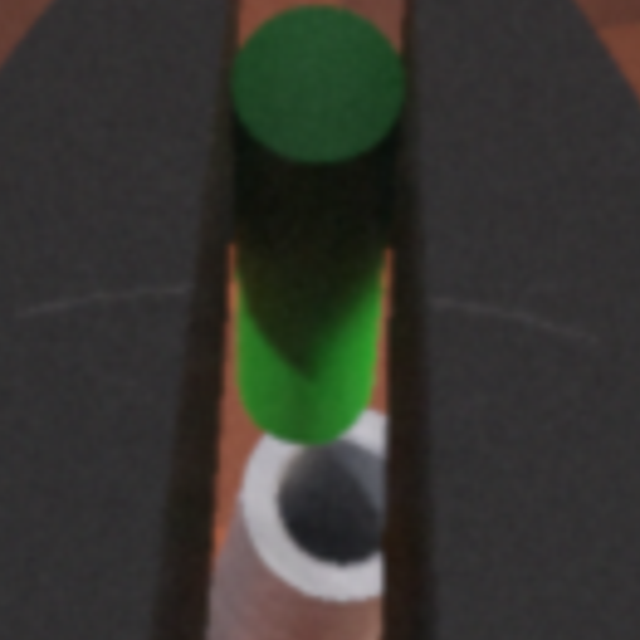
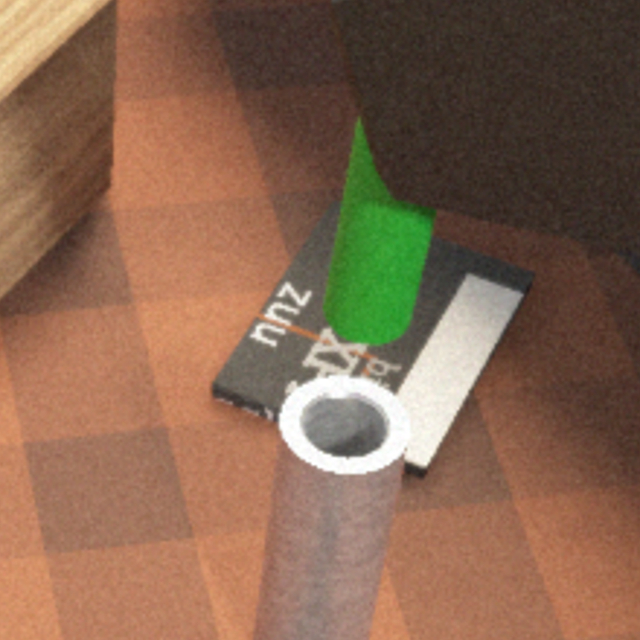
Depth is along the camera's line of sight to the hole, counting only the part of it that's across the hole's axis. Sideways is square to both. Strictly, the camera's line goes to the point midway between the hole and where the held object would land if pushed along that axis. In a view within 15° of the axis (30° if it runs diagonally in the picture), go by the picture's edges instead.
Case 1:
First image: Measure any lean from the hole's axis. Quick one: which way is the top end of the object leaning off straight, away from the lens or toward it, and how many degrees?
Toward the lens, 3°
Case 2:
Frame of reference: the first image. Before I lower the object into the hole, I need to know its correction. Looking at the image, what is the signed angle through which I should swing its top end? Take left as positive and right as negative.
-6°
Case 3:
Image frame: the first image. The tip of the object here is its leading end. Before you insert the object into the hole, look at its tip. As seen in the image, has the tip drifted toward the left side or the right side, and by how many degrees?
The right side, 6 degrees
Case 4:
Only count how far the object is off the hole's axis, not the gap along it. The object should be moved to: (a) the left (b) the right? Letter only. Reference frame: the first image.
b
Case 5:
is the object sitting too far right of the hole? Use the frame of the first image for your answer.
no
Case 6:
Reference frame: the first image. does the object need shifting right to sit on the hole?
yes
